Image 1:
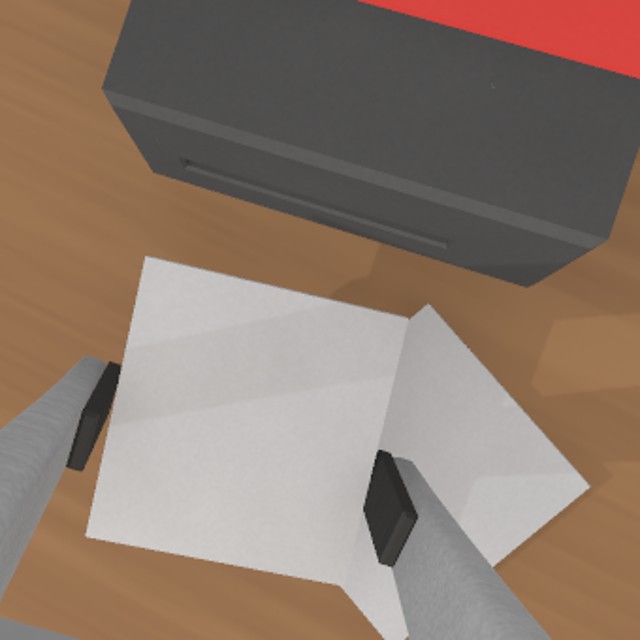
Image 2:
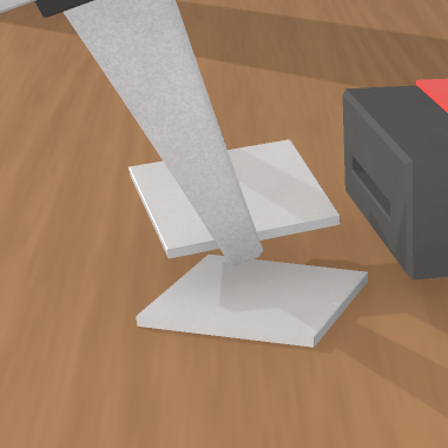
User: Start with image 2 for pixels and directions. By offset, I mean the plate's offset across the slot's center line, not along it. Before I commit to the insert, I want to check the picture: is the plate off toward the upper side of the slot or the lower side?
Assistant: It's off toward the upper side in the picture.
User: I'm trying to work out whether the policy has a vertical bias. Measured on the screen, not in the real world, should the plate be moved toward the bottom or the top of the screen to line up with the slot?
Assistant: Bottom
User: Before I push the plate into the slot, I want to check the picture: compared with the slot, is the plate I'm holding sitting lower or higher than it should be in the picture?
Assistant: higher
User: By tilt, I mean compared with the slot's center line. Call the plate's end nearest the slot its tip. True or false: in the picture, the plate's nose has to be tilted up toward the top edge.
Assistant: False
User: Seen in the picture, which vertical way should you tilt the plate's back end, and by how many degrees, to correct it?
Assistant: Up, 6°
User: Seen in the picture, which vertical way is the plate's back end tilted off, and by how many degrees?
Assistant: Down, 6°
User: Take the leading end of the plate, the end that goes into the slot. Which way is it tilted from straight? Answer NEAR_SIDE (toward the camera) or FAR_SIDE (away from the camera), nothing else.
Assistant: FAR_SIDE
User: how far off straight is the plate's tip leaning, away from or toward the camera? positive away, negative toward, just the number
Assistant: +3°
